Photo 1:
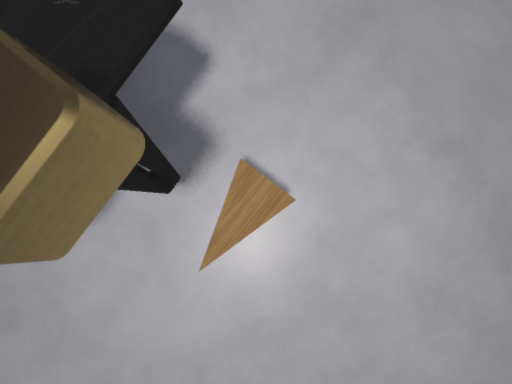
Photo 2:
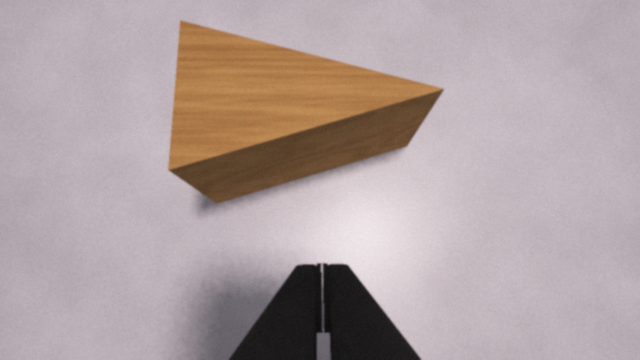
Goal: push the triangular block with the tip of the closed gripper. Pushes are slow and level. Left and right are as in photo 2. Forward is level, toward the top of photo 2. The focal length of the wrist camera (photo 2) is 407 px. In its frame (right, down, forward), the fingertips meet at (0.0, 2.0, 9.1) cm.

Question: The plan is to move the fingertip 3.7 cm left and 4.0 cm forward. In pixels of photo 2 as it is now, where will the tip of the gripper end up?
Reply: (172, 104)

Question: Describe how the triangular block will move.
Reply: It slides, and turns clockwise by about 40° (seen from above).
